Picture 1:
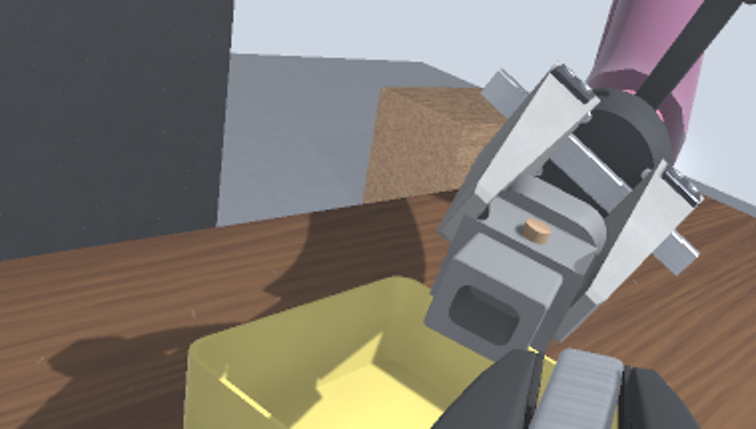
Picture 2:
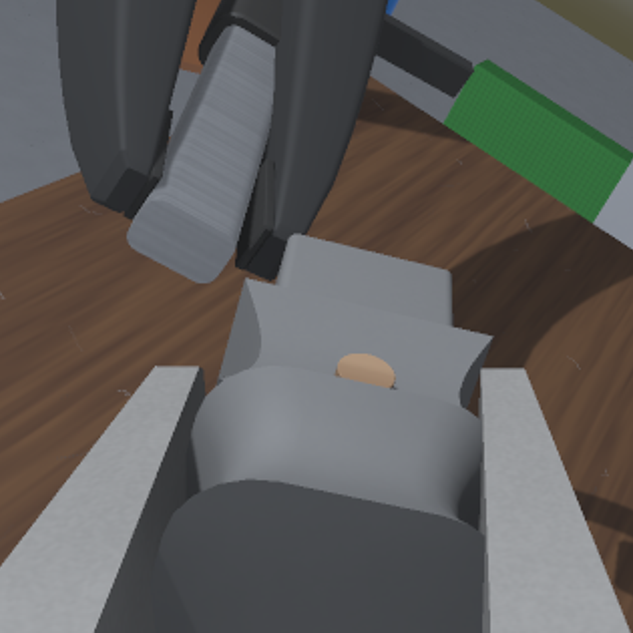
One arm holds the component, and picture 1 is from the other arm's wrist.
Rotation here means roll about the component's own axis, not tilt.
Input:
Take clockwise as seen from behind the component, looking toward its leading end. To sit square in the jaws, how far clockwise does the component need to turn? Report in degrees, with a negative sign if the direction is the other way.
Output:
-16

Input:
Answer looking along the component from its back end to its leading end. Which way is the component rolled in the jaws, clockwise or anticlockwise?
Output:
Clockwise
